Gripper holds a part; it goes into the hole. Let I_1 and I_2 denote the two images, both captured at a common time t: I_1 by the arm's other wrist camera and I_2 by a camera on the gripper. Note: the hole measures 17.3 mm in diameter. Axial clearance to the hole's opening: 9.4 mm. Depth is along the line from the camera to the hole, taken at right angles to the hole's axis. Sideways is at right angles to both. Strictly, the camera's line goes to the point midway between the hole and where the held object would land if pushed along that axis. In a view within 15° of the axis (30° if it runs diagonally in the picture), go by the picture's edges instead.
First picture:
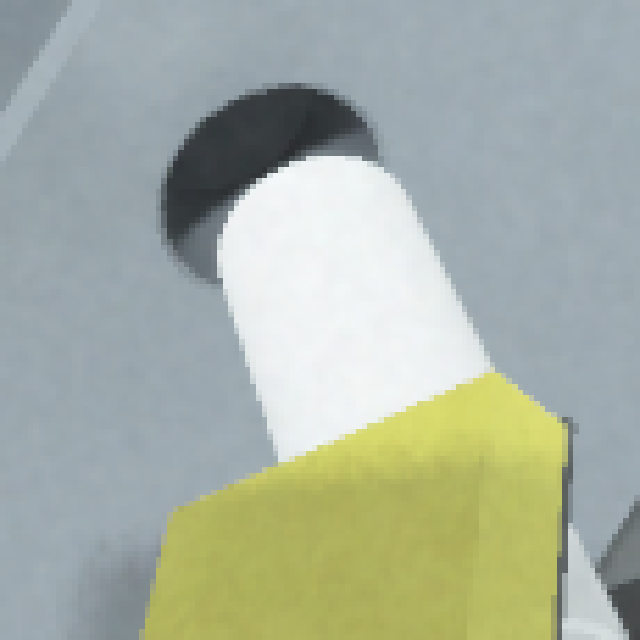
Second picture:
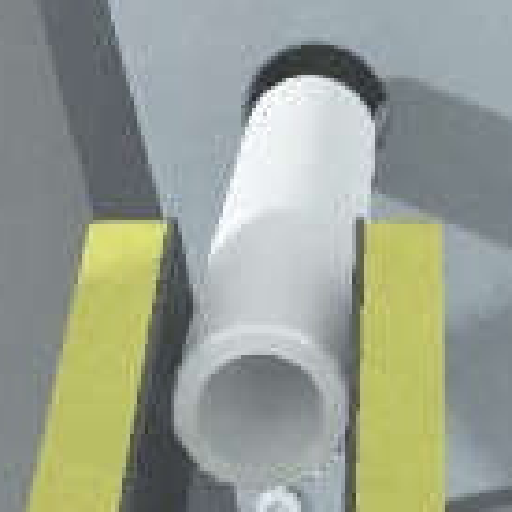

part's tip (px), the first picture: (317, 243)
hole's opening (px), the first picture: (276, 193)
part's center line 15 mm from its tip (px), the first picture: (366, 361)
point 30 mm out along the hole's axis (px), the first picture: (405, 392)
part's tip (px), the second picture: (311, 136)
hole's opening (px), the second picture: (316, 115)
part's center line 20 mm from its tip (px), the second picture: (295, 225)
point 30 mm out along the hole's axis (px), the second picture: (293, 211)
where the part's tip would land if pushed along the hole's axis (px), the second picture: (317, 110)
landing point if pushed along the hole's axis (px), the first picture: (282, 189)
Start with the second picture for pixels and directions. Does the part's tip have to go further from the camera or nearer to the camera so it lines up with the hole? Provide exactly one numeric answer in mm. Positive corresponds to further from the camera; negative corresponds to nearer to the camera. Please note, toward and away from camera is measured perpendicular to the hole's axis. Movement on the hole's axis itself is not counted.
0.5
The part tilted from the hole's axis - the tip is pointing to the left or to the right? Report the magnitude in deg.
1 deg left
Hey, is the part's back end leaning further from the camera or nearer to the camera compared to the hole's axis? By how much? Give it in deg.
6 deg further
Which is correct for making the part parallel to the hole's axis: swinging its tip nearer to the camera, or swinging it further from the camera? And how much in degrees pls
6 deg further
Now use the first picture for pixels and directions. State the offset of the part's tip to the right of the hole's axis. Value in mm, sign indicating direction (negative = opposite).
0.5
